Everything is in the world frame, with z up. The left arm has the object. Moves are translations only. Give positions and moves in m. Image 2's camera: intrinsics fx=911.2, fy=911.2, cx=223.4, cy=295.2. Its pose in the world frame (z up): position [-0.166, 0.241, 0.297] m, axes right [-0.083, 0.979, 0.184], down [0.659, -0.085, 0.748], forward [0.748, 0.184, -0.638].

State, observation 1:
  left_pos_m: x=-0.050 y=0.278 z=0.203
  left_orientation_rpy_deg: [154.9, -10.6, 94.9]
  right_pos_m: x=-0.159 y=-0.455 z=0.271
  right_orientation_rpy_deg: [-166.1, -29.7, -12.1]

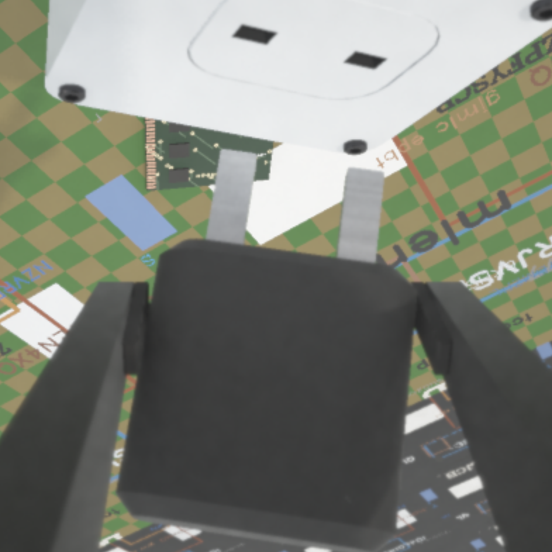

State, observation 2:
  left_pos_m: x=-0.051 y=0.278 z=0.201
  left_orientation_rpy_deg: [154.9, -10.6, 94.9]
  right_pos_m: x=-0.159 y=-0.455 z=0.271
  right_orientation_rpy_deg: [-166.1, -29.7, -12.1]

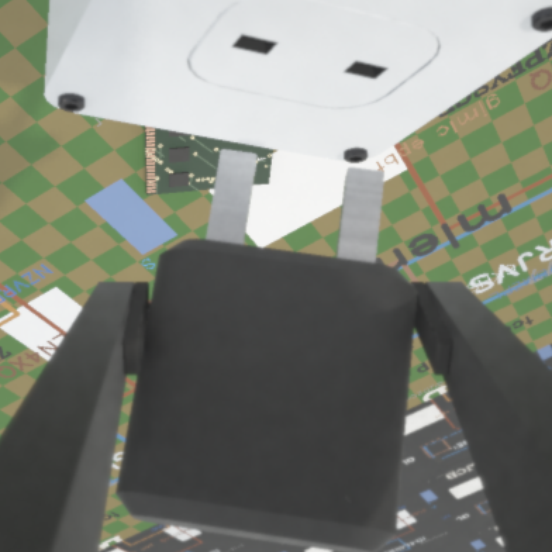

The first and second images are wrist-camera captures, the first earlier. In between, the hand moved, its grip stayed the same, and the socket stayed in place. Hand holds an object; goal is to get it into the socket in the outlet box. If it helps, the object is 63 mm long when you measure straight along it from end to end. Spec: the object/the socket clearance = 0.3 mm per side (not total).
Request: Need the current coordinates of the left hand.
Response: x=-0.051 y=0.278 z=0.201
